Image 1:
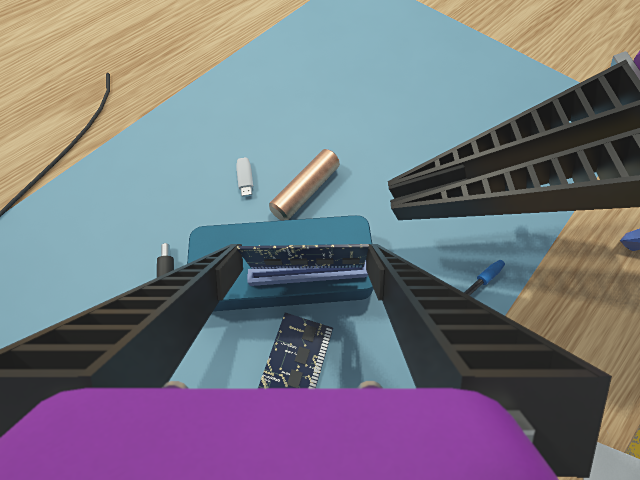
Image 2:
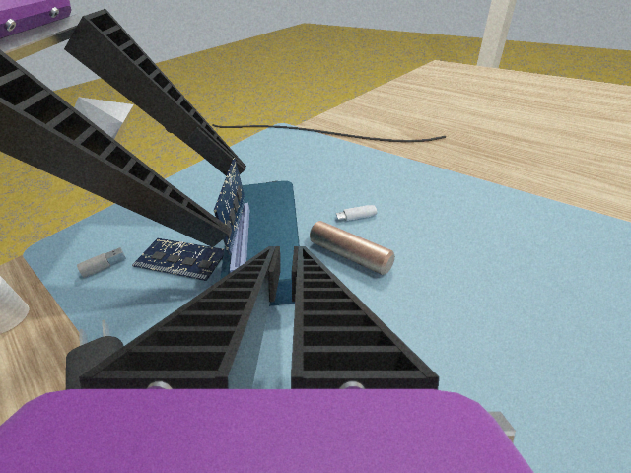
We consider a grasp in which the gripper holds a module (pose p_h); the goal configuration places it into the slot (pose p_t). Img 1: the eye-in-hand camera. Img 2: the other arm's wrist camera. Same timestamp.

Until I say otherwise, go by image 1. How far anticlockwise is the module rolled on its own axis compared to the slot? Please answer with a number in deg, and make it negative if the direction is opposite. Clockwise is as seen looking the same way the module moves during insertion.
-4.6

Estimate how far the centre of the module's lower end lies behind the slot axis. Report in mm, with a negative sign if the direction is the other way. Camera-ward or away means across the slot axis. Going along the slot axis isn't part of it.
0.0

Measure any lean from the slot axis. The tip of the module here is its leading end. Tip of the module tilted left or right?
Right

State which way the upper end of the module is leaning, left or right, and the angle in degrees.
Left, 2.7 degrees

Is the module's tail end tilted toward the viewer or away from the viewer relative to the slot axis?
toward

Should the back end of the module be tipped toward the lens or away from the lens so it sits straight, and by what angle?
Away from the lens, 1.9°
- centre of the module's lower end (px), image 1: (307, 267)
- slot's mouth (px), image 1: (308, 271)
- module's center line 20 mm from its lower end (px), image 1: (304, 255)
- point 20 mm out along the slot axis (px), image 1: (306, 259)
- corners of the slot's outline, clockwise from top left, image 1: (252, 273), (362, 264), (363, 269), (252, 277)
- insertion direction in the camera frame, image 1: [0.00, 0.42, 0.91]
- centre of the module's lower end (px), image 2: (237, 224)
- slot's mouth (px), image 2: (240, 232)
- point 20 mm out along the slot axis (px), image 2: (233, 209)
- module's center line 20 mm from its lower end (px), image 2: (230, 198)
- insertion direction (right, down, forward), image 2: [0.08, 0.75, 0.65]
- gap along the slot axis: 7.3 mm
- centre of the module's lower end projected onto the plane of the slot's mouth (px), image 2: (239, 232)
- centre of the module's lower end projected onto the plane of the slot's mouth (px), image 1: (307, 271)
